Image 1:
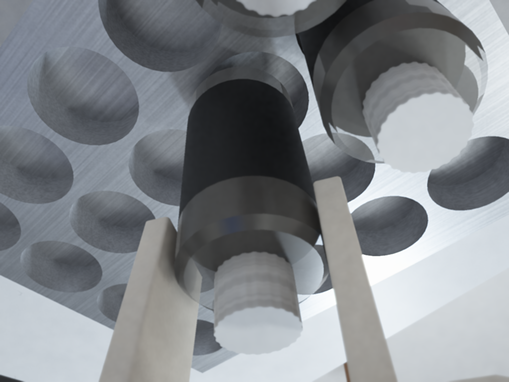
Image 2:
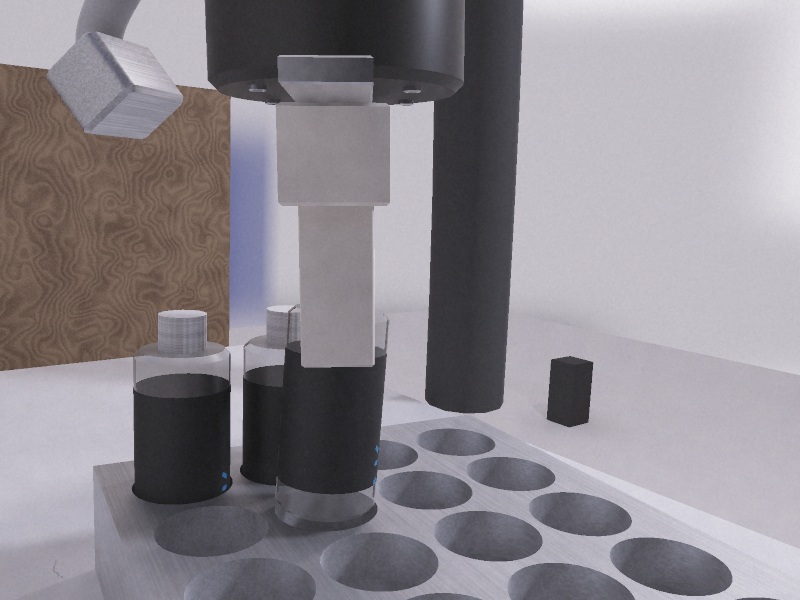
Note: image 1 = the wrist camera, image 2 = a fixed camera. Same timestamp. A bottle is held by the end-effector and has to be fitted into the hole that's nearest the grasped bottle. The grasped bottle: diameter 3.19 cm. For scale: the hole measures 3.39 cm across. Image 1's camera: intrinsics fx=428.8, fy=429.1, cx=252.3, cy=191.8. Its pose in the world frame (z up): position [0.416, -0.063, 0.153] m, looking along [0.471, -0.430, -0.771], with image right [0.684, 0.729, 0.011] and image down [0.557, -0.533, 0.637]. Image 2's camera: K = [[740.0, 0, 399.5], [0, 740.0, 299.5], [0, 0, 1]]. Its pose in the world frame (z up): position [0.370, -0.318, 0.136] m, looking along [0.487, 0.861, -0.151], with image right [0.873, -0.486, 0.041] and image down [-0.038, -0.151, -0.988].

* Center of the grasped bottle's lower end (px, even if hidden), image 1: [240, 112]
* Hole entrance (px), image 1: [255, 103]
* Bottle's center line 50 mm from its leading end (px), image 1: [250, 228]
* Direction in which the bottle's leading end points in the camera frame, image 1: [-0.06, -0.66, 0.75]
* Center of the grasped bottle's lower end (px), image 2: [324, 504]
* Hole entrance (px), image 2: [326, 507]
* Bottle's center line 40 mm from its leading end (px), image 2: [333, 383]
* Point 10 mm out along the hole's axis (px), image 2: [327, 479]
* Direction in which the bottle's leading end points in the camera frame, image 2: [-0.08, 0.99, 0.11]
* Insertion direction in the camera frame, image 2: [-0.04, 0.99, 0.15]
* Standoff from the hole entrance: 3 mm
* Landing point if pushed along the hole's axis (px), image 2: [324, 514]
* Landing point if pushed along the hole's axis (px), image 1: [240, 106]
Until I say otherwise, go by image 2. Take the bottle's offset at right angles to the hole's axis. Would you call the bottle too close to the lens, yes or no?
Yes
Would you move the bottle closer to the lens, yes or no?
No
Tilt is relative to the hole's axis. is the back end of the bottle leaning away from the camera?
yes
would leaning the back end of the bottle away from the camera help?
no
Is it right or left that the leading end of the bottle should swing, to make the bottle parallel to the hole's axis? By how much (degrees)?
Right, 3 deg
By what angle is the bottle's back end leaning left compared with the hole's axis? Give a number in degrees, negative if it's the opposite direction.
-3
